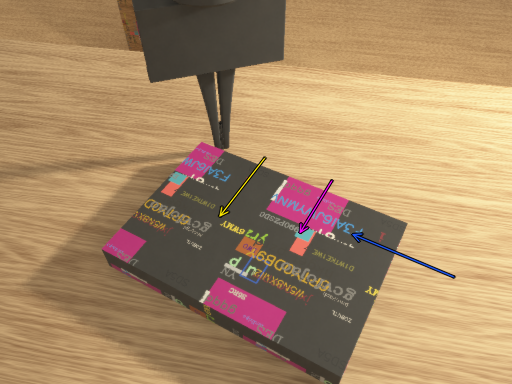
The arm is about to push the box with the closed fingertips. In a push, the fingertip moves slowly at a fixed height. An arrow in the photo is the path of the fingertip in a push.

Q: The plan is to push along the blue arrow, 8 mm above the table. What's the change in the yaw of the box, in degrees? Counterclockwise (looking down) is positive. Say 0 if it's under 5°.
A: 9
